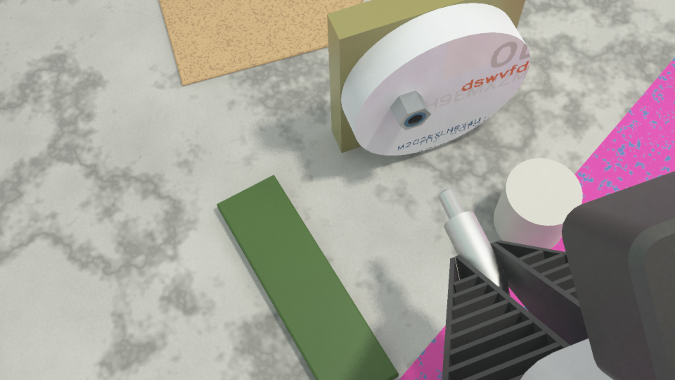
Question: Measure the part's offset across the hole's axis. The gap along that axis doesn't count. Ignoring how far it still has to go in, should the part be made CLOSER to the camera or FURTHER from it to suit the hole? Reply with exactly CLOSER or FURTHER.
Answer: FURTHER
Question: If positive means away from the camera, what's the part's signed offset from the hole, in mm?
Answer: -9.5 mm
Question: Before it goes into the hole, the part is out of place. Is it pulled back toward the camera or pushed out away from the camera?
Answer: Pulled back
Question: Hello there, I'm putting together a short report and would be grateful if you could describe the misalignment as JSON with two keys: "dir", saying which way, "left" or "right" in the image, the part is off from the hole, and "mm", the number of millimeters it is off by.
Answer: {"dir": "left", "mm": 2.2}
